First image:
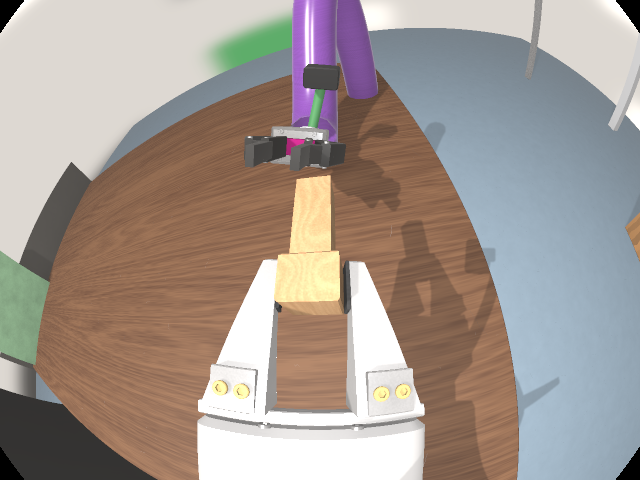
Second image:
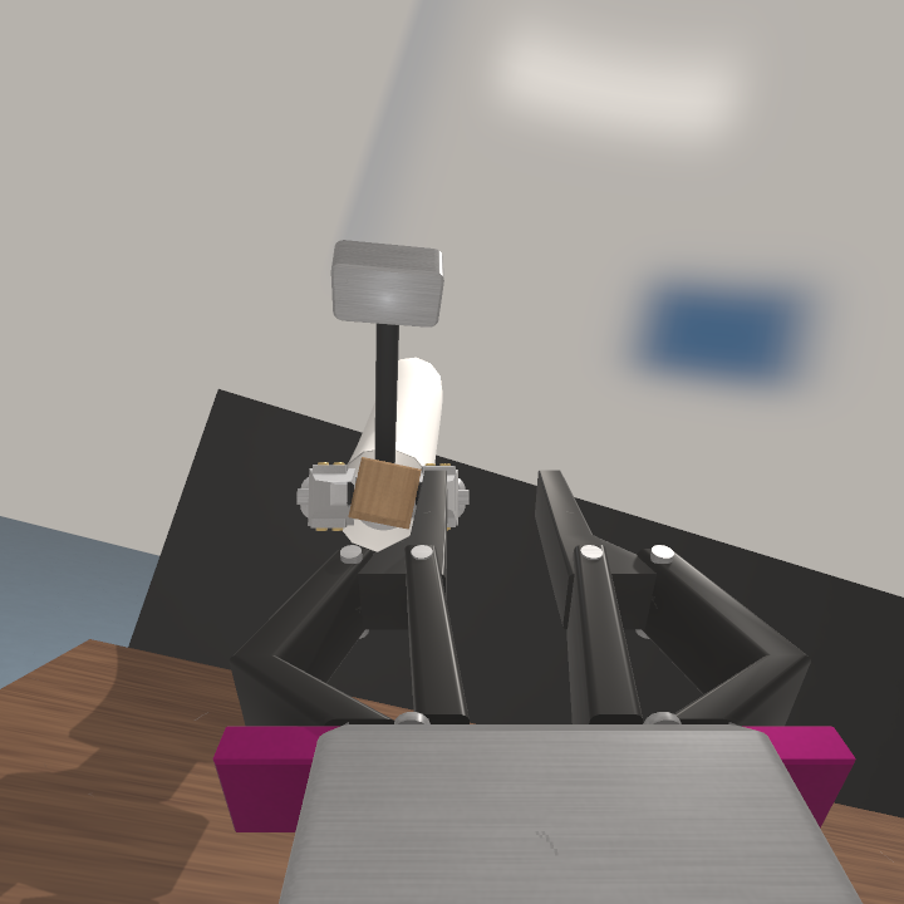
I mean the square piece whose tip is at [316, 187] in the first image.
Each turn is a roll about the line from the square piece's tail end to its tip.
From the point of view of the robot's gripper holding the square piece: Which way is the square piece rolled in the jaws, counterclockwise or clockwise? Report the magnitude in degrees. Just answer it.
11° counterclockwise
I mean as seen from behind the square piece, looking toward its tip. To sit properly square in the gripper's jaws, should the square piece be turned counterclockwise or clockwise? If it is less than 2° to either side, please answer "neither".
Clockwise
